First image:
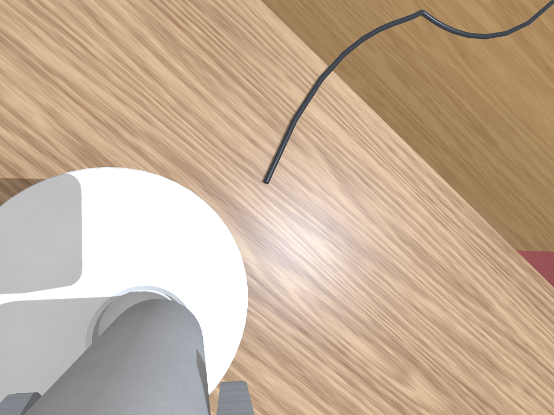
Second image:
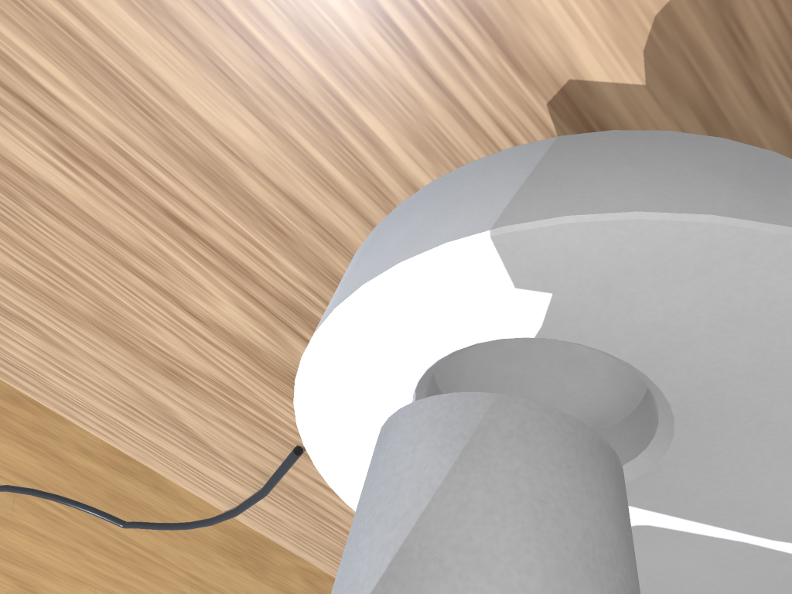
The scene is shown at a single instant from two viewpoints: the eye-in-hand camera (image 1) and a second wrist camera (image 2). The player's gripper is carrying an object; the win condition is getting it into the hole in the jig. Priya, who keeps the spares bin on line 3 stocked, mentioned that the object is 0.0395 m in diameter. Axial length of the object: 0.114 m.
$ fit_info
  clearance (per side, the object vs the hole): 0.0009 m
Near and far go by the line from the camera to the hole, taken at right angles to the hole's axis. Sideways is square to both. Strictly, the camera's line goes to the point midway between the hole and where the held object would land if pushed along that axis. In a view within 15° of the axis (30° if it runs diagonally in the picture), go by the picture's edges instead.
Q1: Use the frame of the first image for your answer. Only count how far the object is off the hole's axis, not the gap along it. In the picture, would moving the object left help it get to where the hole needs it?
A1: Yes
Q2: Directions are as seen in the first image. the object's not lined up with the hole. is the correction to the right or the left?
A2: to the left
